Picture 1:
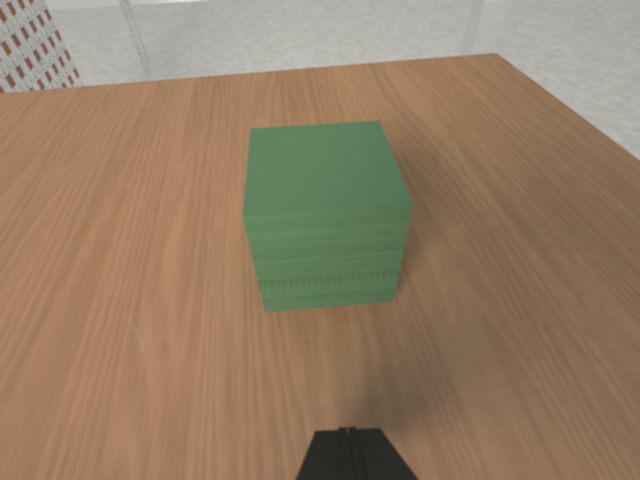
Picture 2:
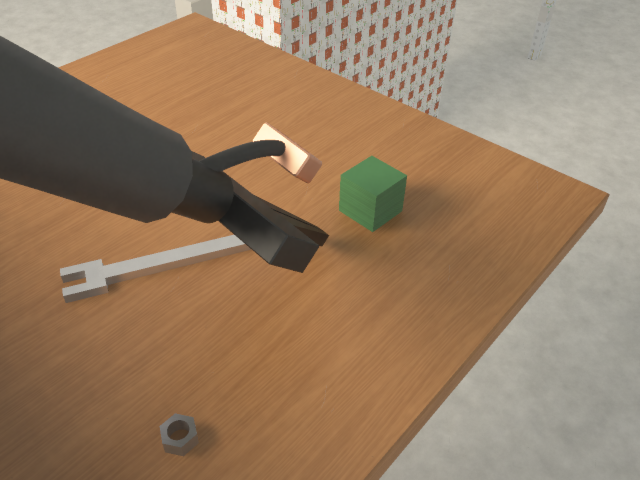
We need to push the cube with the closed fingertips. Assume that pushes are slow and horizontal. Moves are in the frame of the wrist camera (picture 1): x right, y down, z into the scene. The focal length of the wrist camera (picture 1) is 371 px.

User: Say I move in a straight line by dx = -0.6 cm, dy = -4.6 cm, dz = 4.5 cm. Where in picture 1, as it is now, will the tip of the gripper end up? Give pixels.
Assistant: (324, 262)

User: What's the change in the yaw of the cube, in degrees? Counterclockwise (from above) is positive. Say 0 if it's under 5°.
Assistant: 0

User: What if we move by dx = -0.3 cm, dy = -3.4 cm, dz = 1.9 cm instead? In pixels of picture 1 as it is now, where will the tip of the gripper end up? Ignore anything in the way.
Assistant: (332, 306)
